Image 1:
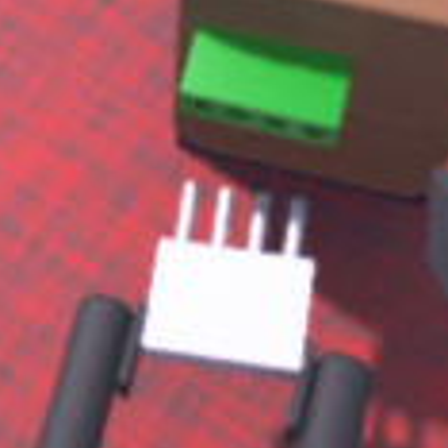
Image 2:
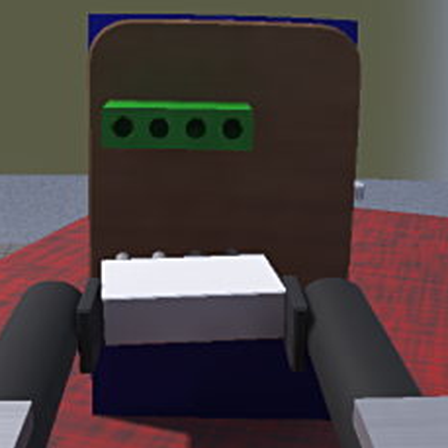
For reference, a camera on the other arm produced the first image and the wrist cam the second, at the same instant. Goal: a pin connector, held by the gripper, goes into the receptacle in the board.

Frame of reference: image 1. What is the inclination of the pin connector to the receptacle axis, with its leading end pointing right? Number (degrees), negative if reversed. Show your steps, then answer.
Leading end at (245, 194)
30 mm back along its center line: (226, 319)
If it were straight, that would be at (213, 317)
The difference has a component of 13.5 px right
At about 4.67 px/mm, that's 13.5 / 4.67 = 2.9 mm
Its rear end leans asin(2.9 / 30) = 6° that way, so its leading end points left
Answer: -6

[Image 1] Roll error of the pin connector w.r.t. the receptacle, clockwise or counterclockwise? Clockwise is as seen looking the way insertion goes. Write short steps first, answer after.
Across its leading end, its midline runs from (186, 185) to (305, 202)
Matched to the receptacle, that would run from (186, 185) to (305, 203)
So it's rolled about 2° counterclockwise
Answer: Counterclockwise

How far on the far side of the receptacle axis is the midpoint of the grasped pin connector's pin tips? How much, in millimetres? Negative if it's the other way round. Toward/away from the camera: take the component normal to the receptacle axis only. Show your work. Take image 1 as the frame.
Leading end at (245, 194), receptacle at (256, 119)
Gap along the axis ≈ 3.7 mm
Pushed straight in, it lands at (249, 179)
Its miss has a component of 59.7 px to the far side
Scale that way ≈ 2.11 px/mm
Offset = 59.7 / 2.11 = 28.3 mm
Answer: 28.3

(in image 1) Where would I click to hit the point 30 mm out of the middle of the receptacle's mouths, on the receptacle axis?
(222, 250)

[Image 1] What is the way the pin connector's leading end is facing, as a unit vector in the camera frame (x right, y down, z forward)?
[0.18, -0.90, 0.39]

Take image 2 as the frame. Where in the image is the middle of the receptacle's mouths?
(177, 128)

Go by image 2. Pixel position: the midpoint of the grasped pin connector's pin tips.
(177, 258)

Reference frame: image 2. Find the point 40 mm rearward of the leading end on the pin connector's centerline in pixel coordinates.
(195, 318)

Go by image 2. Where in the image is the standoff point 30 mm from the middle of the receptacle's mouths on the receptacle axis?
(174, 148)

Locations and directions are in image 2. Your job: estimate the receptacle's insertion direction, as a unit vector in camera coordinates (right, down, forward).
[0.04, -0.32, 0.95]

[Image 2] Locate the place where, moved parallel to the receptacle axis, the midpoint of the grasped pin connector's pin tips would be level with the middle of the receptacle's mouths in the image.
(177, 253)

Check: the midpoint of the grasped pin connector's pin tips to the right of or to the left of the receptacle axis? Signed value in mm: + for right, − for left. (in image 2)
0.2
